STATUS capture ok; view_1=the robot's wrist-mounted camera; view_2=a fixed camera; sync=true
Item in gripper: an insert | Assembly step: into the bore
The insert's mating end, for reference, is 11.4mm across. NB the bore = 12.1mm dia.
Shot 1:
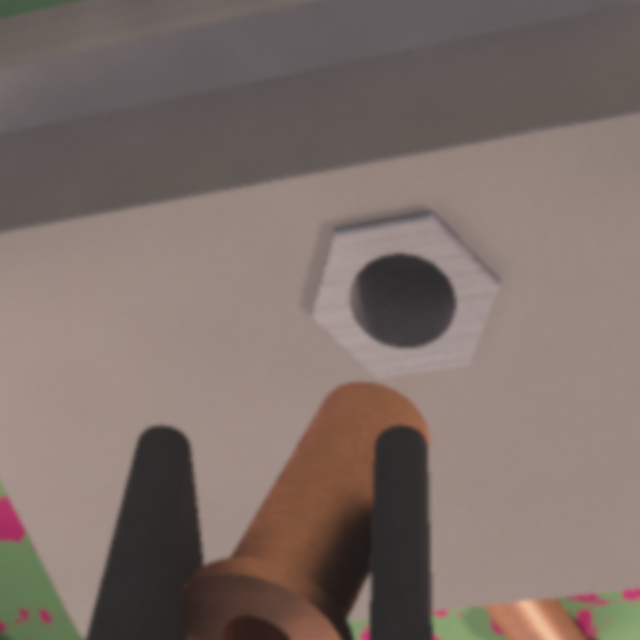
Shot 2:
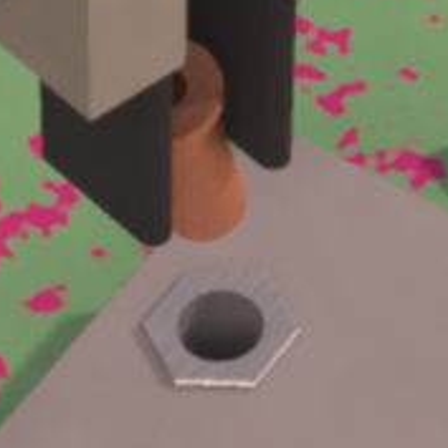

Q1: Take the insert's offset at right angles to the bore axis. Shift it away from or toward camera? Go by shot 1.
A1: Away
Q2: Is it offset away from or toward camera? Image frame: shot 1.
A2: Toward
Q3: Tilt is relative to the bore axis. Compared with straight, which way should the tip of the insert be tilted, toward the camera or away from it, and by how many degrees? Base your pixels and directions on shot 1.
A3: Away from the camera, 4°
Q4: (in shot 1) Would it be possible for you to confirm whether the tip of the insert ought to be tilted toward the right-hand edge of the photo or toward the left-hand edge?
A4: It ought to be tilted toward the left-hand edge.
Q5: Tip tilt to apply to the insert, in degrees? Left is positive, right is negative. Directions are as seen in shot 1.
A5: +11°
